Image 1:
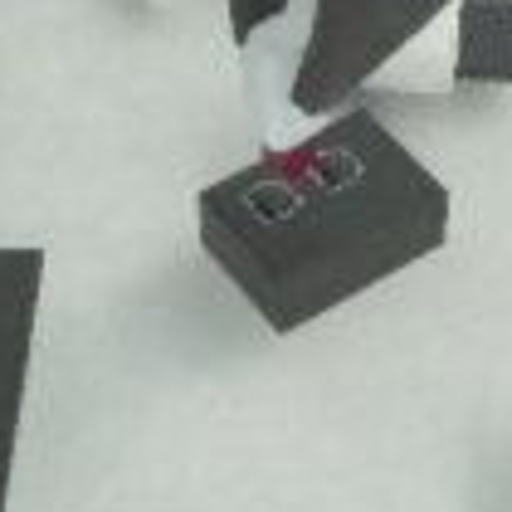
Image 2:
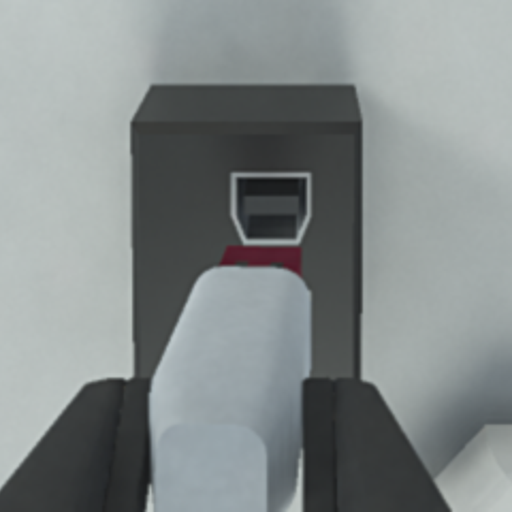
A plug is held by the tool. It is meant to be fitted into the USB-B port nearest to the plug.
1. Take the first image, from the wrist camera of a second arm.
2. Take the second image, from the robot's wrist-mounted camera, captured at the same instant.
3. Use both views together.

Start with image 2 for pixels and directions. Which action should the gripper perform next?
Tilt the plug's tail end 4° to the right and 6° further from the camera, pivoting on its tip. Move the plug 4 mm nearer to the camera. Then slide it straight in.
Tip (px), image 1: [291, 160]
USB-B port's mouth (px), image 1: [272, 200]
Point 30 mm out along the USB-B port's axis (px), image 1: [270, 86]
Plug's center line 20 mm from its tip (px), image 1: [283, 93]
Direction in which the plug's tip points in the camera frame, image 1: [0.06, 0.58, 0.81]
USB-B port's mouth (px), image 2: [271, 208]
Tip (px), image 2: [264, 280]
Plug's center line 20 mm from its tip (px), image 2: [240, 373]
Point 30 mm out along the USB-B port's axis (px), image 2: [260, 363]
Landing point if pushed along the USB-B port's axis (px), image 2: [267, 240]
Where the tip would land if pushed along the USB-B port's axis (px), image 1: [291, 193]
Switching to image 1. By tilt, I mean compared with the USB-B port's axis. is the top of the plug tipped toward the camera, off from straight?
yes
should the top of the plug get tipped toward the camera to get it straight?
no
